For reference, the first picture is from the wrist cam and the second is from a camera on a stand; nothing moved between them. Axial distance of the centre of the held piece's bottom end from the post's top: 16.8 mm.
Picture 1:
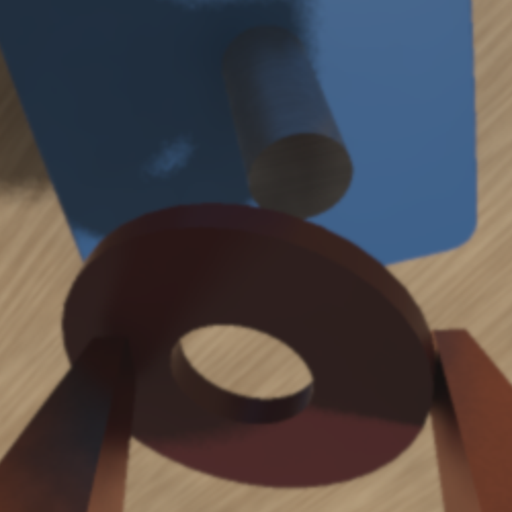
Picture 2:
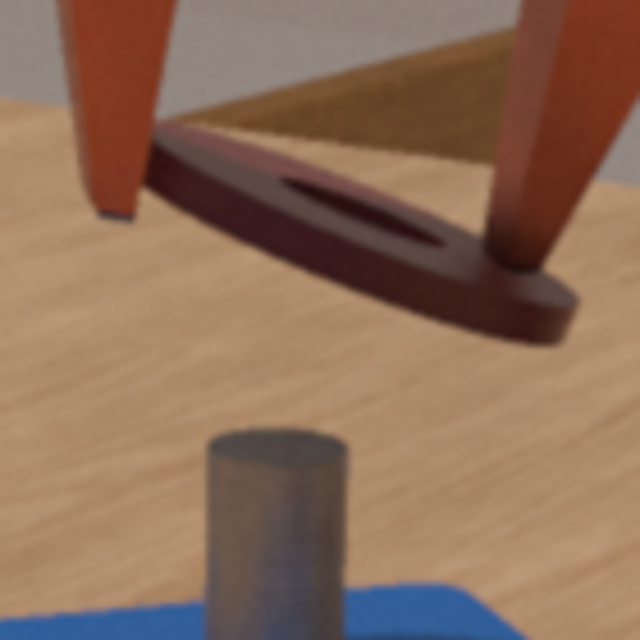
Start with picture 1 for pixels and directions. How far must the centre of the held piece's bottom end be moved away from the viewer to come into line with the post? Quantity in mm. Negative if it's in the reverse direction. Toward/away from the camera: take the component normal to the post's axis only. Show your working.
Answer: Picture 1: leading end at (249, 351), post at (301, 177)
Picture 2: leading end at (346, 254), post at (278, 446)
Let g be the gap along the axis, d the offset away from picture 1's camera, and s the offset to the right in picture 1
s ≈ -12.8 mm
In picture 1 it looks 20.5 mm out along the axis: 0.6 g + 0.8 d + 0.07 s = 20.5
In picture 2 it looks 20.9 mm out along the axis: 0.96 g + 0.25 d - 0.09 s = 20.9
Solving: g = 16.9 mm, d = 14.1 mm
Final answer: -14.1
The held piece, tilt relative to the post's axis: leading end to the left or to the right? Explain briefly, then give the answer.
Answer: Leading end at (249, 351)
10 mm back along its center line: (231, 406)
If it were straight, that would be at (259, 406)
The difference has a component of 26.8 px to the left
At about 7.7 px/mm, that's 26.8 / 7.7 = 3.5 mm
Its tail end leans asin(3.5 / 10) = 20° that way, so its leading end points to the right
Final answer: Right
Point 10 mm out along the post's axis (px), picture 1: (314, 221)
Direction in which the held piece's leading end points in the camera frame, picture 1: [0.21, -0.63, 0.75]
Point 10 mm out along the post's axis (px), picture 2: (279, 353)
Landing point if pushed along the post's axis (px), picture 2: (342, 404)
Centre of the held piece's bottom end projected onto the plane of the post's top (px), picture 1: (234, 271)
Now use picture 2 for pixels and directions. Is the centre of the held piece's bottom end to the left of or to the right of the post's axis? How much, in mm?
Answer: Right, 6.8 mm
